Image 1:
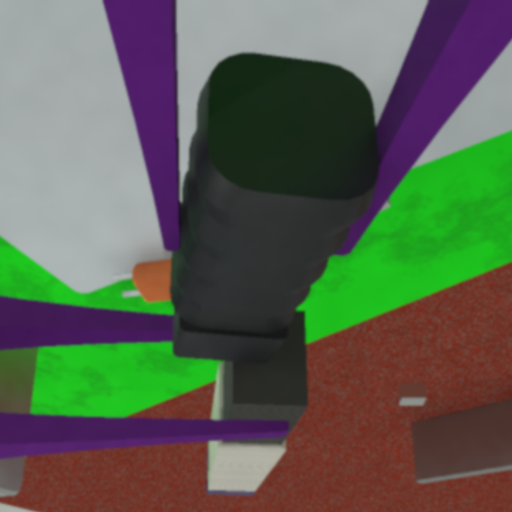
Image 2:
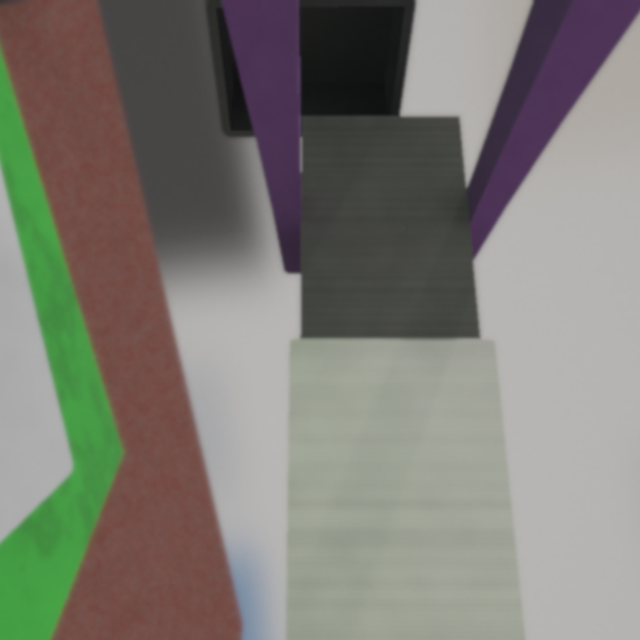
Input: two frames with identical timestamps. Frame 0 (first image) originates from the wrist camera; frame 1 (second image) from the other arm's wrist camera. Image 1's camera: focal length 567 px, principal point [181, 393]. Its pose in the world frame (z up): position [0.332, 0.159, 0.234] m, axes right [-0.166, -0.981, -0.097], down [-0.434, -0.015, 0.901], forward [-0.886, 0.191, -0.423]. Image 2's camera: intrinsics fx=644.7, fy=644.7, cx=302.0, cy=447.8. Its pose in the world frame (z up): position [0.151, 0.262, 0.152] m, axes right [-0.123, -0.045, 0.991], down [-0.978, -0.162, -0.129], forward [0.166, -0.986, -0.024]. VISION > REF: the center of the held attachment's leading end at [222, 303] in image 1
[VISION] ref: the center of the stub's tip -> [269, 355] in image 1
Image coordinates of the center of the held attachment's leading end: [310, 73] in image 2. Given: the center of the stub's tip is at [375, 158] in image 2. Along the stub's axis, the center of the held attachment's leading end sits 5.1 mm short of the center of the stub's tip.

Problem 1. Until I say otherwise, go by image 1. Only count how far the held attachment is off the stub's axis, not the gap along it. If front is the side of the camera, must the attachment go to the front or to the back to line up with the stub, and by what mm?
To the front, 8 mm.
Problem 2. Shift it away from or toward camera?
Toward
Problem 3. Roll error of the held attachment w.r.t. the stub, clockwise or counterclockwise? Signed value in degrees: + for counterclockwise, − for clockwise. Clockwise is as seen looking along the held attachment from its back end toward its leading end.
0.1
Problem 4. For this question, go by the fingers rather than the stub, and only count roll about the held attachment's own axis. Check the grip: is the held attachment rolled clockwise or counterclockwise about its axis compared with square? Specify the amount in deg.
0.0 degrees
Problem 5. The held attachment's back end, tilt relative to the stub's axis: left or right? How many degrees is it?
7.1 degrees right
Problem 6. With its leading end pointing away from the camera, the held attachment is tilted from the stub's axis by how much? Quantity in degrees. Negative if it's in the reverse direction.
-2.1
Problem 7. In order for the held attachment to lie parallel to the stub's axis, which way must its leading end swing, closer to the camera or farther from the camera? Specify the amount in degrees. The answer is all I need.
2.1 degrees farther
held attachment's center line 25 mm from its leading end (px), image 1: [246, 242]
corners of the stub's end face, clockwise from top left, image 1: [233, 308], [305, 310], [308, 406], [232, 403]
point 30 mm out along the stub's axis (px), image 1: [292, 294]
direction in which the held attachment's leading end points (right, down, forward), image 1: [-0.12, 0.32, 0.94]
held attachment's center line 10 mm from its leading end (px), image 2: [309, 33]
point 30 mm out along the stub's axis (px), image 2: [369, 25]
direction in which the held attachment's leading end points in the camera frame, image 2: [0.00, 0.90, -0.44]
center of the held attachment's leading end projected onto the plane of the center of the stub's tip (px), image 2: [310, 99]
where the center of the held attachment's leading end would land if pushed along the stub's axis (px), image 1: [220, 312]
